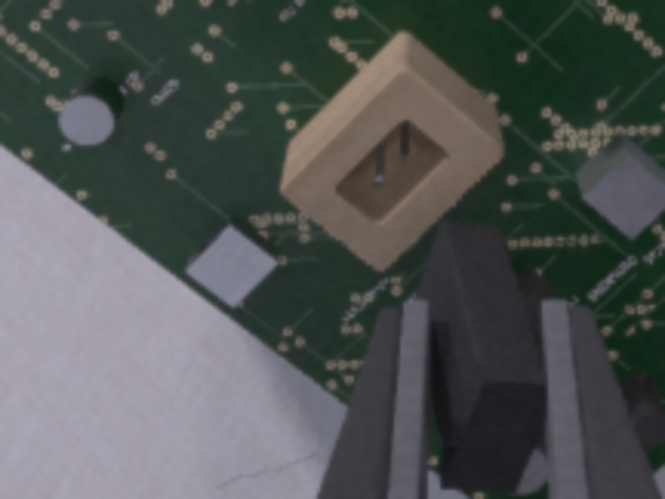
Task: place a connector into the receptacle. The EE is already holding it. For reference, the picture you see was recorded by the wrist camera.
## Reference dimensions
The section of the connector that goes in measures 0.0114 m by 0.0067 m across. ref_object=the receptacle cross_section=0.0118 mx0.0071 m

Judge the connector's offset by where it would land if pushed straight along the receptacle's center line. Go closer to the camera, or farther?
Closer.
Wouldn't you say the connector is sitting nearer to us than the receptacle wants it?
No
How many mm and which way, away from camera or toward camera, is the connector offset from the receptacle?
7.7 mm away from the camera.
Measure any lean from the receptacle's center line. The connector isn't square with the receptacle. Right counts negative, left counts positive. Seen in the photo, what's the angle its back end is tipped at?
-8°
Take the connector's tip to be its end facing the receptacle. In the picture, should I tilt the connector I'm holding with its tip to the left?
No
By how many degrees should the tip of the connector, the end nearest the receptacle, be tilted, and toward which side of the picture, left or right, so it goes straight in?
8° to the right
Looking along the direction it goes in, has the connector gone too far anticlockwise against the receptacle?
Yes
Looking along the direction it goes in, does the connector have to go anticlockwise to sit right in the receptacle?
No
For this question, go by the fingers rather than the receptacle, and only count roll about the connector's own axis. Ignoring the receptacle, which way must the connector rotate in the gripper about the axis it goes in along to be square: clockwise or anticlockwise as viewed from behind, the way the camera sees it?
anticlockwise
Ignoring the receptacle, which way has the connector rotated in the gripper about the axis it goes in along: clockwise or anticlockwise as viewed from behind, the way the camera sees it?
clockwise
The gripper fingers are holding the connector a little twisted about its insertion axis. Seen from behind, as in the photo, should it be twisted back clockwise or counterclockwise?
Counterclockwise
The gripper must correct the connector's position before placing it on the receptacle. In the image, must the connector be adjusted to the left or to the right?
To the left
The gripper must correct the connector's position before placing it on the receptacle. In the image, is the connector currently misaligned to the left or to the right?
To the right
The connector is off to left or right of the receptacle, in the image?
Right
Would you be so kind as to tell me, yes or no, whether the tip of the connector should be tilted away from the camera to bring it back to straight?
Yes
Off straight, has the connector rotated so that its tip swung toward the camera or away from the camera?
Toward the camera
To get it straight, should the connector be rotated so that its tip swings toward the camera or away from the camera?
Away from the camera
